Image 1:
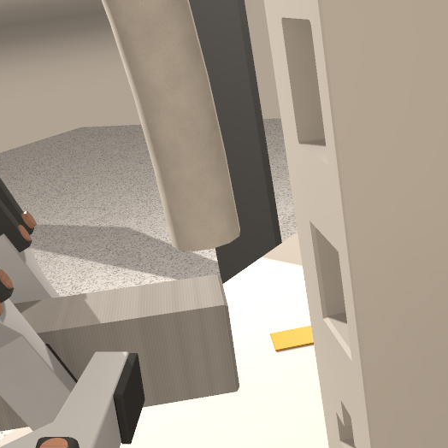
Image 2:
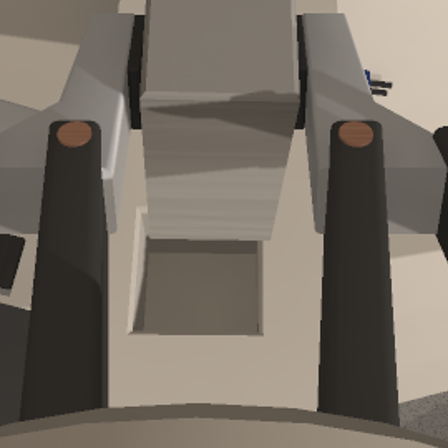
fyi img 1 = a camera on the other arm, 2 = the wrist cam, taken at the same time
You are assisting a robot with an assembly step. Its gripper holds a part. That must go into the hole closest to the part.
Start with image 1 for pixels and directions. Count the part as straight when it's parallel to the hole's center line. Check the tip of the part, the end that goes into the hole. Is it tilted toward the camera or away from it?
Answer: Toward the camera
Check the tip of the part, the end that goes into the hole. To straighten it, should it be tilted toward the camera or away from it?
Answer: Away from it
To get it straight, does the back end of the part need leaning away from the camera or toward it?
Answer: Toward the camera
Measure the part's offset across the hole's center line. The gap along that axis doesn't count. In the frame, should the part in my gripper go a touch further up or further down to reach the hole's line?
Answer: up
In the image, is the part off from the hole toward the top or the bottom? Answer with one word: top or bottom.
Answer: bottom
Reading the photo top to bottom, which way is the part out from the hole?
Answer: Toward the bottom
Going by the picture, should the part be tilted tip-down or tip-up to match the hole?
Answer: tip-up
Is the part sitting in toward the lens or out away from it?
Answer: out
